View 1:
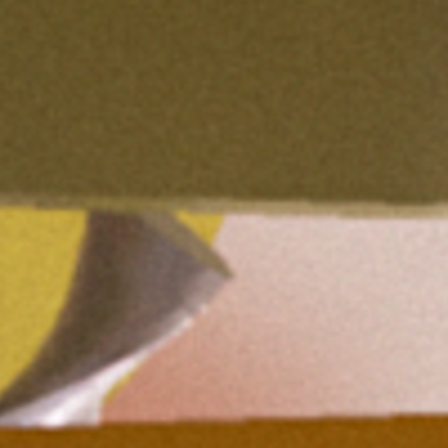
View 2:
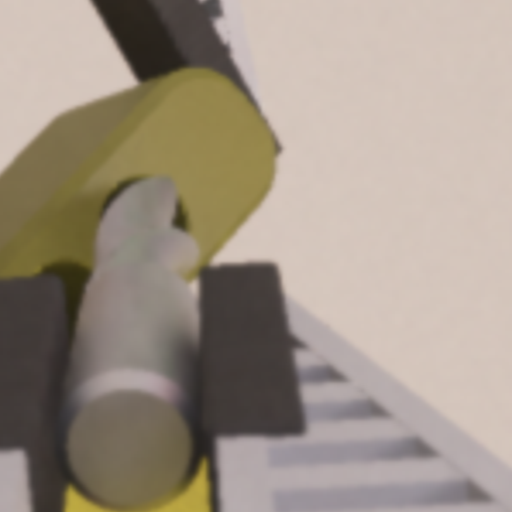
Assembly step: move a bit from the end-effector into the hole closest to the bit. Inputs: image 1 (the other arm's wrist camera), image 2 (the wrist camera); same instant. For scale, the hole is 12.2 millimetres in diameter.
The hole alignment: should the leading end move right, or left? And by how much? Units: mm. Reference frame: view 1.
Right, 1 mm

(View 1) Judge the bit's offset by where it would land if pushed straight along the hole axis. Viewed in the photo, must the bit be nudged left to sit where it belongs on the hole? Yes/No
No

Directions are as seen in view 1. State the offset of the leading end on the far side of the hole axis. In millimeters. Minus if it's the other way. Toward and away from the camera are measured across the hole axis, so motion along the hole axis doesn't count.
-1

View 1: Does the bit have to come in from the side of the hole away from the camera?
No

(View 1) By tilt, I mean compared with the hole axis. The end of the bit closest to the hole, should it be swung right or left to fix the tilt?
It should be swung left.

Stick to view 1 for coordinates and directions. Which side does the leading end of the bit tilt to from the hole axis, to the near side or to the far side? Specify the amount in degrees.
Far side, 3.4°
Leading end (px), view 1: (165, 222)
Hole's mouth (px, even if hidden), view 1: (179, 158)
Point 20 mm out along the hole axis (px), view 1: (187, 438)
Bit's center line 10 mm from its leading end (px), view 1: (87, 344)
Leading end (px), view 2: (149, 219)
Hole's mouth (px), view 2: (145, 224)
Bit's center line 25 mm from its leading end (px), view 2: (145, 265)
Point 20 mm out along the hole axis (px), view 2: (224, 208)
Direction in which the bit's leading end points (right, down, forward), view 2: [0.03, -0.21, 0.98]
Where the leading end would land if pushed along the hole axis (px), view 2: (134, 222)
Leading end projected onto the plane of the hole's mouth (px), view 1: (164, 164)

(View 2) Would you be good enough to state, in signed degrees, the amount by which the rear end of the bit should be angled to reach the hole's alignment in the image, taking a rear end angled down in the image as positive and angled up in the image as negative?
-11.6°

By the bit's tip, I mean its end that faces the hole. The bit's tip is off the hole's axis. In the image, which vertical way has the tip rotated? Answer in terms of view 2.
Up
